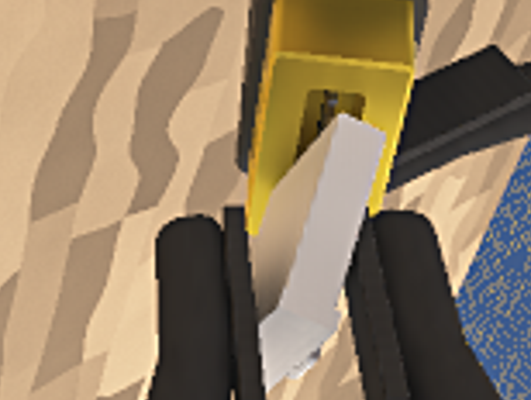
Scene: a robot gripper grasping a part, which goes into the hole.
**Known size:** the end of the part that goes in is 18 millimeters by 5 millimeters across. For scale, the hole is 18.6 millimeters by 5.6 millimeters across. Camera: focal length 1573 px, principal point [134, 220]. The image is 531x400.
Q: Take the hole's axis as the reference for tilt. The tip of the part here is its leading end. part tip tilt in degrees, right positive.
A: 13

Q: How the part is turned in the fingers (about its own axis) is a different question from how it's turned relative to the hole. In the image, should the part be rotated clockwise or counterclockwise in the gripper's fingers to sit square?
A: counterclockwise

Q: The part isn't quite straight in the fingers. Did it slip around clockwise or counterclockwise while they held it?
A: It slipped around clockwise, 18 degrees.

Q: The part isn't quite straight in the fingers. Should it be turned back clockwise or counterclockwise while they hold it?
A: It should be turned back counterclockwise, 18 degrees.

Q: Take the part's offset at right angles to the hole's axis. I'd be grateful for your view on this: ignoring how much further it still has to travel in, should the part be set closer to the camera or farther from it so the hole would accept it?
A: farther

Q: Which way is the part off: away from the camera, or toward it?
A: toward

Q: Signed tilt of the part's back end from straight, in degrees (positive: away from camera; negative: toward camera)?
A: +10°

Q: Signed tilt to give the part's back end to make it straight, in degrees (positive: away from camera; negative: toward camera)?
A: -10°

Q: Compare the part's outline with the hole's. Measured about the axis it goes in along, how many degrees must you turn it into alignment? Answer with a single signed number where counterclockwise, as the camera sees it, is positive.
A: +17 degrees

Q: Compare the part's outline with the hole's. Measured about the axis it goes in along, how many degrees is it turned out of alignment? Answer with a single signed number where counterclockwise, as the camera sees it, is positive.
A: -17 degrees

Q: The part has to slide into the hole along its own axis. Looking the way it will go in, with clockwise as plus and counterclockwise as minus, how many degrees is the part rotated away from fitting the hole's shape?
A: +17°
